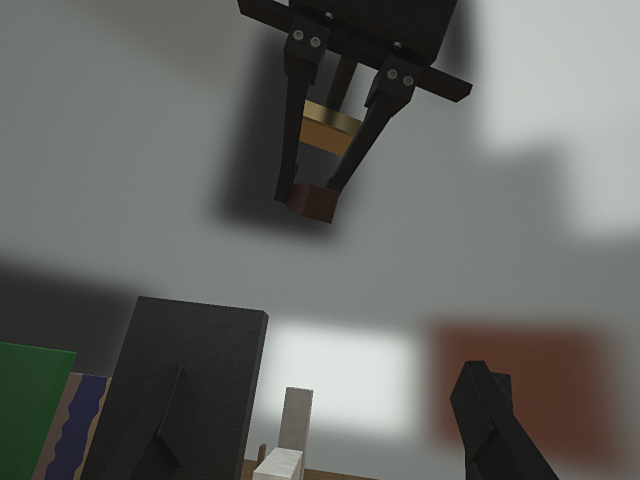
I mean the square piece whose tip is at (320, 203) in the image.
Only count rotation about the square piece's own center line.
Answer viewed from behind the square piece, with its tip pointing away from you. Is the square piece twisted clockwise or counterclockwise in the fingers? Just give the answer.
clockwise
